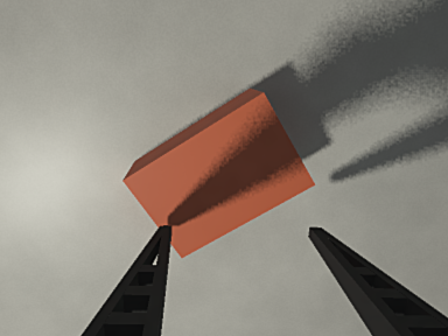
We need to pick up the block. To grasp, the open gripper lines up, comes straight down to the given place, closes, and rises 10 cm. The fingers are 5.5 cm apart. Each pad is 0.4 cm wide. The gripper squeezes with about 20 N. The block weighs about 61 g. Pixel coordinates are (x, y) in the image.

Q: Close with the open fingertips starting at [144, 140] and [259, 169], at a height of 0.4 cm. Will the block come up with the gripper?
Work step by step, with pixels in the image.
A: Way in: a finger hits the block at [284, 185].
Answer: No
